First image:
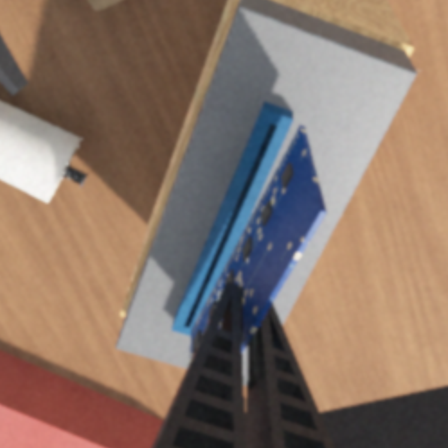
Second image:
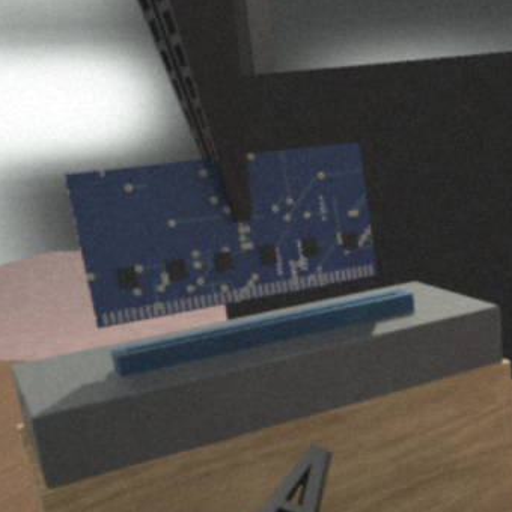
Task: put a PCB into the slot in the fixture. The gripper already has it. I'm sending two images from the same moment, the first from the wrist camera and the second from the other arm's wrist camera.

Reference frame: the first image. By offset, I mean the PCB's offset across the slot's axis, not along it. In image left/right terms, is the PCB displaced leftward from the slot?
No

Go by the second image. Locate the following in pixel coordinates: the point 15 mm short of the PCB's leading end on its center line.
[239, 252]

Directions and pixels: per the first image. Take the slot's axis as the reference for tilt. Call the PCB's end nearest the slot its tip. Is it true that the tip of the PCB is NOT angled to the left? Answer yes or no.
no

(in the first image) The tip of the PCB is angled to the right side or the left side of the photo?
It is angled to the left side.

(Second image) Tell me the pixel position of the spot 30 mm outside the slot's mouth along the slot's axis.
[261, 224]

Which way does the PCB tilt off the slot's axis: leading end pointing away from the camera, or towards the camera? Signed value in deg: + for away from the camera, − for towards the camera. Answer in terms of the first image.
-1

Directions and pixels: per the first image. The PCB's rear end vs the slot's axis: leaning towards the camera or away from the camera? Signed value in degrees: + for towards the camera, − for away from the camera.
-1

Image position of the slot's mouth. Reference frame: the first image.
[226, 235]

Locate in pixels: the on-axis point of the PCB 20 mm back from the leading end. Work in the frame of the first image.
[244, 278]

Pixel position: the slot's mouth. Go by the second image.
[273, 319]

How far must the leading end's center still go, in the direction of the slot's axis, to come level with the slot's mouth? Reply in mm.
7 mm

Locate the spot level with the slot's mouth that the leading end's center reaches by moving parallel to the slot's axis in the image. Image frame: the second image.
[250, 320]

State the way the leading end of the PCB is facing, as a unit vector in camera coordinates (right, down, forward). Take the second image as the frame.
[0.12, 0.97, 0.21]

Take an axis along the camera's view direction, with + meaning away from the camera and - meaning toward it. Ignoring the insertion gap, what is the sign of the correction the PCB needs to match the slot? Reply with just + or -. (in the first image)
+

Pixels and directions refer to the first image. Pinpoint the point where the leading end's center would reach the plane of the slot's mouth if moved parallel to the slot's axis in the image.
[243, 225]

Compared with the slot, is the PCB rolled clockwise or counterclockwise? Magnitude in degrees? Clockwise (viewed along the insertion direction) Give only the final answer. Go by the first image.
3° clockwise

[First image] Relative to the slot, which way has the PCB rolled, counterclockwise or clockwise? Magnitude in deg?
3° clockwise

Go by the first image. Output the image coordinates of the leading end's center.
[242, 237]

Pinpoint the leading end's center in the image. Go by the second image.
[247, 299]

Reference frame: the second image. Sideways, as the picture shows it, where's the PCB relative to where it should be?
Too far left
